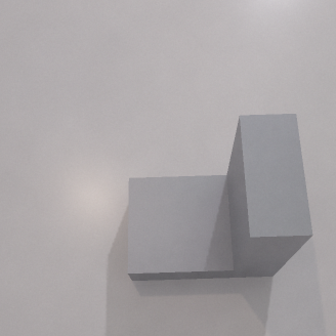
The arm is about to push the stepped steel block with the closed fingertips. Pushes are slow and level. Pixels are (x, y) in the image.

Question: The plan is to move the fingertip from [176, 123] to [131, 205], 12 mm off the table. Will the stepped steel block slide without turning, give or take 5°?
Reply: No.
